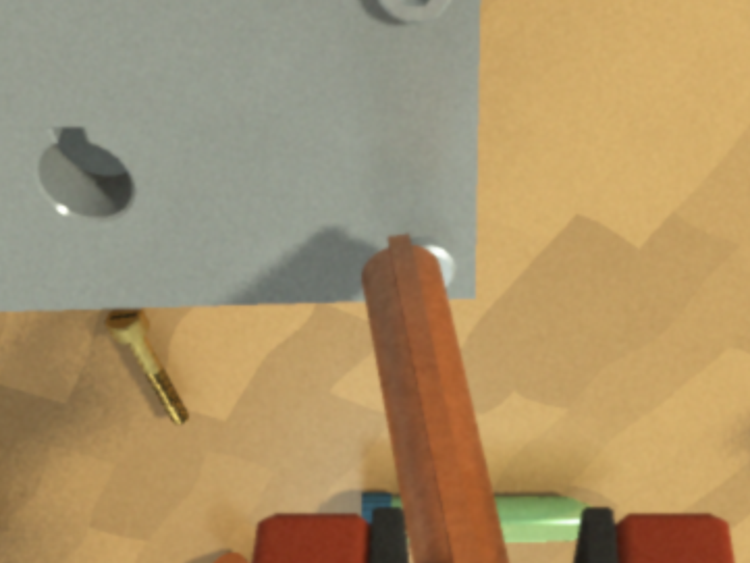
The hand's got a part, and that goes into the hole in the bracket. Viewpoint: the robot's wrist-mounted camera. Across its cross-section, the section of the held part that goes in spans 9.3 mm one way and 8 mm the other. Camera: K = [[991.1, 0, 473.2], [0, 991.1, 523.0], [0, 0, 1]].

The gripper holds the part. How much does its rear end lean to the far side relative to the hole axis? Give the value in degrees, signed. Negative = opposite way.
4.2
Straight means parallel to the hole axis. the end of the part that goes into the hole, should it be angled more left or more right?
right
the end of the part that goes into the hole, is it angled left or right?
left
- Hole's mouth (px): (85, 182)
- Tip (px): (401, 274)
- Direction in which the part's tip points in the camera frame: [-0.19, -0.86, 0.47]
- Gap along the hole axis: 6.2 mm
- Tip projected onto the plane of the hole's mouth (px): (400, 233)
